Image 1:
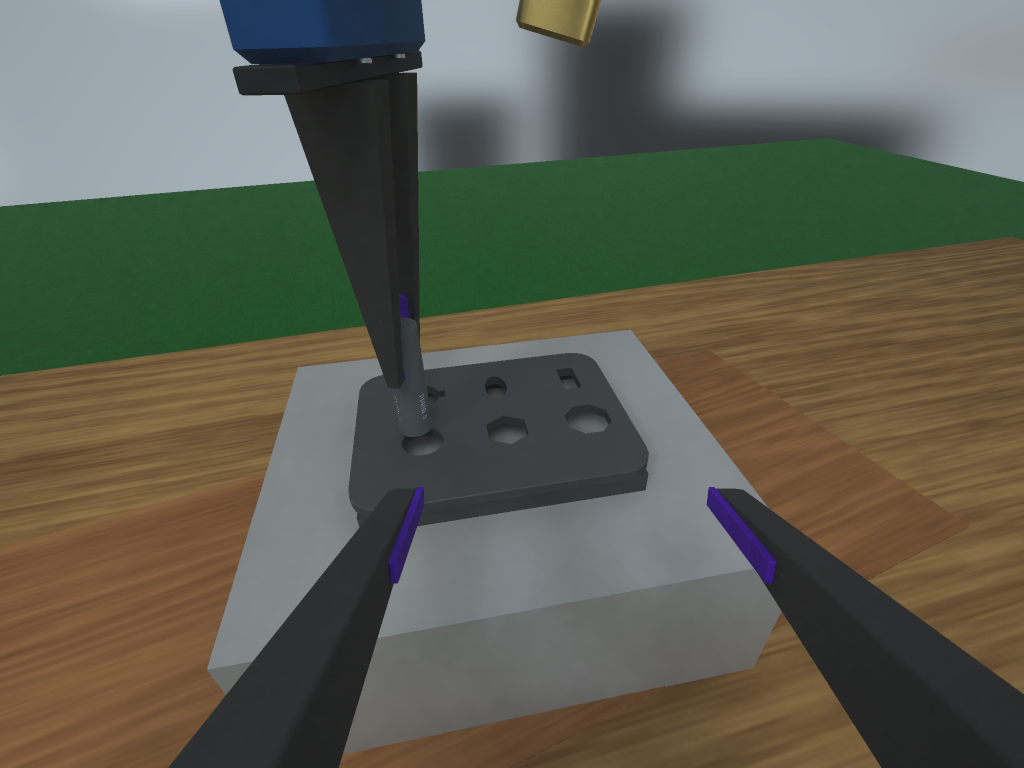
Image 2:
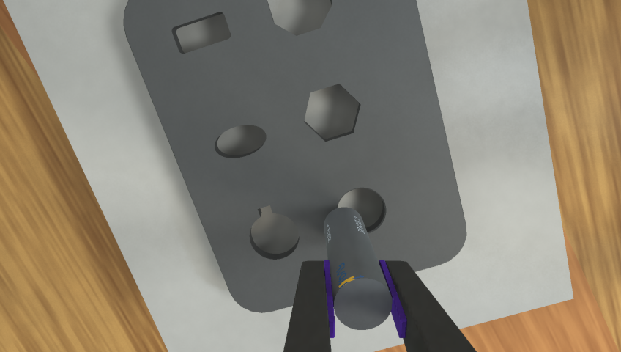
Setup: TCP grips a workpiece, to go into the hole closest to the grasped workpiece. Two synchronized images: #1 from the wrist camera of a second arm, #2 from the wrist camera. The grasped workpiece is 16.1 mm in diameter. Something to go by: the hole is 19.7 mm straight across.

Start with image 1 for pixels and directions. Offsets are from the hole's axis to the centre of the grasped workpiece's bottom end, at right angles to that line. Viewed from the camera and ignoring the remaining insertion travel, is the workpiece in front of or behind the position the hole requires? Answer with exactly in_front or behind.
behind
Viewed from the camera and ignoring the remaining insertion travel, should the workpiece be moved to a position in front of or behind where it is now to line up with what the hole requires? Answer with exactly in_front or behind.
in_front
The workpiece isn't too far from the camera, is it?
Yes, it is.
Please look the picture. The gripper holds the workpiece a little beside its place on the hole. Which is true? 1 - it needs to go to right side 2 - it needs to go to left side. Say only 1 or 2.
1
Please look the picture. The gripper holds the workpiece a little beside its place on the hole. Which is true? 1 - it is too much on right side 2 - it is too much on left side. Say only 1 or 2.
2
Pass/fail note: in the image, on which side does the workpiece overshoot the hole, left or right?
Left
